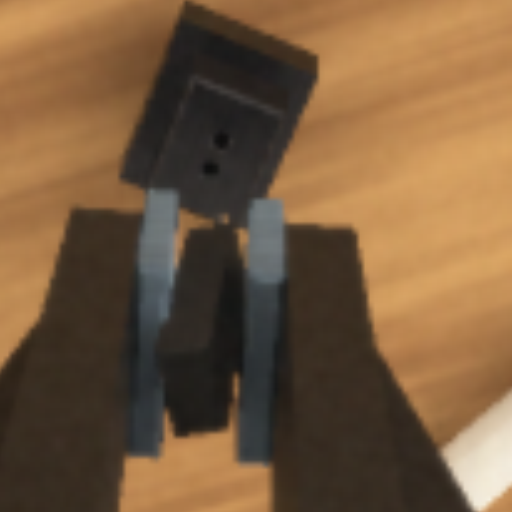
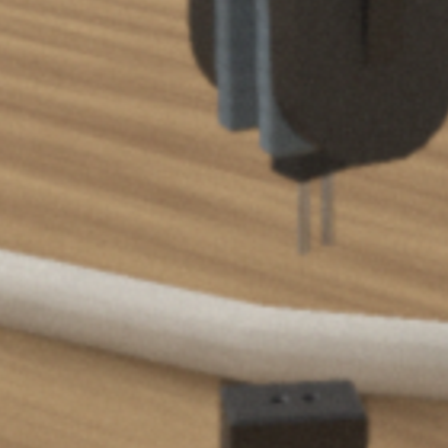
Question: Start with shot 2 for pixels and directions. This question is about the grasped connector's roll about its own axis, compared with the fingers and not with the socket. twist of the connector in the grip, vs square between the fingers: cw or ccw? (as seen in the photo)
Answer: ccw
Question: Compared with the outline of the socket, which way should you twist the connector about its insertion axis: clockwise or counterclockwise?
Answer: Twist it clockwise.
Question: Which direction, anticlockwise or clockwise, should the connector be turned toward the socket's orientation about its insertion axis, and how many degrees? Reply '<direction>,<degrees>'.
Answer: clockwise,34
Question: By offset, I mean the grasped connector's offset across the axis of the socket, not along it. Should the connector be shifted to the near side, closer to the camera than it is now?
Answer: Yes
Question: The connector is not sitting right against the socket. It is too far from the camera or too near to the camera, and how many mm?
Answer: Too far from the camera, by 2.3 mm.
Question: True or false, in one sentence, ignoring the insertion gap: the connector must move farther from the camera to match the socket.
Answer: False, it must not move farther from the camera.
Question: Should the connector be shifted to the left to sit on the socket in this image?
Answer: Yes
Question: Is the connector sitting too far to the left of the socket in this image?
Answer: No
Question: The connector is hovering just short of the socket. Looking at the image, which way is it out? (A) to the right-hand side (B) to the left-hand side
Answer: A
